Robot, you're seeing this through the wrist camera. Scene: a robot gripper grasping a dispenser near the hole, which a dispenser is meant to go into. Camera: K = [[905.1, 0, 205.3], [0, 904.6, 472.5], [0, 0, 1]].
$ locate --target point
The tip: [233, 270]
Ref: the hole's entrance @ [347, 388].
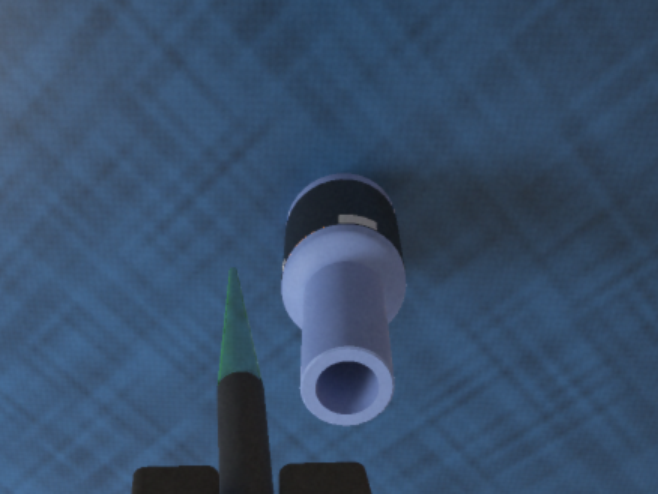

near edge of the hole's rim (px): [349, 360]
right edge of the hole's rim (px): [379, 389]
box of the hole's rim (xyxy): [315, 361, 378, 414]

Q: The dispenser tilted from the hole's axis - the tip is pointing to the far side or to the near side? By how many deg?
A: near side, 2 degrees

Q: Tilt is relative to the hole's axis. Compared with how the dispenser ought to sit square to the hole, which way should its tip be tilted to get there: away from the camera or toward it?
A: Away from the camera
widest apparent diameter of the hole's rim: 64 px
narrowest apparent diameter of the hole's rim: 53 px

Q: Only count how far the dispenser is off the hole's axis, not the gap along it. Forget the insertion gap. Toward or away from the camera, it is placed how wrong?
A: Too much toward the camera

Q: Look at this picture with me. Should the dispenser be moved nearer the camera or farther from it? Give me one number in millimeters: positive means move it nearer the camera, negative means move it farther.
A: -22.2 mm

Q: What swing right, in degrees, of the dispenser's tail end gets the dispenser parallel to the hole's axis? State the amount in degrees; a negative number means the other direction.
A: -6
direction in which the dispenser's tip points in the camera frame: [-0.01, -0.65, 0.76]
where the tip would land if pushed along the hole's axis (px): [233, 270]
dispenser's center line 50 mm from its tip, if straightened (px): [201, 448]
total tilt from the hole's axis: 7 degrees
